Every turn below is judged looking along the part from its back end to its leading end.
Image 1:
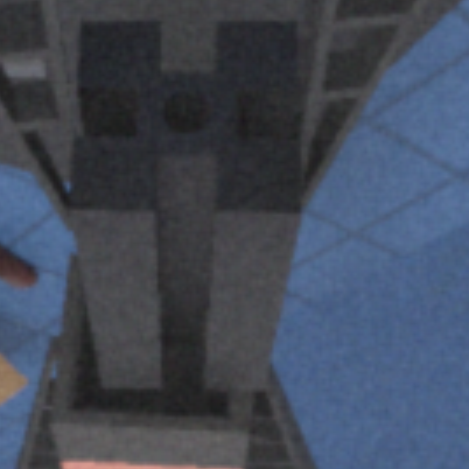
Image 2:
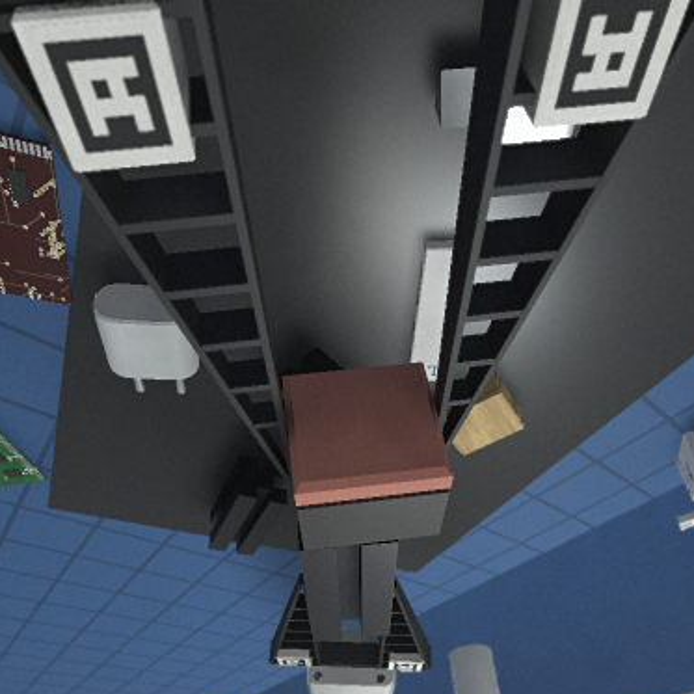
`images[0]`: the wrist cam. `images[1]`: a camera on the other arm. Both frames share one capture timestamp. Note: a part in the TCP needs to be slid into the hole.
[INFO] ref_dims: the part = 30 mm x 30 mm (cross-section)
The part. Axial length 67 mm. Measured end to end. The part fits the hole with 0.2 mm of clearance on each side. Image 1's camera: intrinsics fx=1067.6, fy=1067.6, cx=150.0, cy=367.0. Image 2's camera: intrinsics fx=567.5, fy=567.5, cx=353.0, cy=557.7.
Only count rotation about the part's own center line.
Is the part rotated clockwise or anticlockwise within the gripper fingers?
Clockwise
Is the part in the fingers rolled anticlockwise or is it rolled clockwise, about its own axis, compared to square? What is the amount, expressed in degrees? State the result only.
Clockwise, 8°
